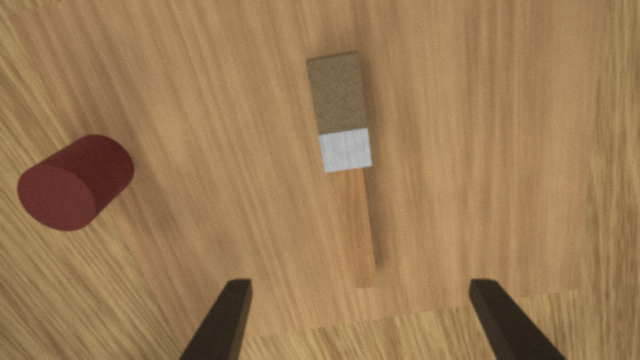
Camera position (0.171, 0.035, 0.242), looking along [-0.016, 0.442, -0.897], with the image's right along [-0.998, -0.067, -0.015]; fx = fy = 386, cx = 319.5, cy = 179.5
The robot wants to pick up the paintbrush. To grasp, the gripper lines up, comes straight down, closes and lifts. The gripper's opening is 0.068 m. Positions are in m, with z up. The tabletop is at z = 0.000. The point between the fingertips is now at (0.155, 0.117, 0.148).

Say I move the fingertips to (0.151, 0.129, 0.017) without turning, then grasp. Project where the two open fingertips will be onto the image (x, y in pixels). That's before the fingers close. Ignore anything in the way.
(293, 158) and (401, 157)

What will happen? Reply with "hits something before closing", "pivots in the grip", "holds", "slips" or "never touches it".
never touches it

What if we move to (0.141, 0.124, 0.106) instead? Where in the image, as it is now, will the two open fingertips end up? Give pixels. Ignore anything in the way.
(302, 230) and (465, 230)

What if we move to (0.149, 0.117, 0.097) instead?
(285, 206) and (443, 205)

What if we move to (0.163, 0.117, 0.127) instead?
(238, 244) and (426, 244)
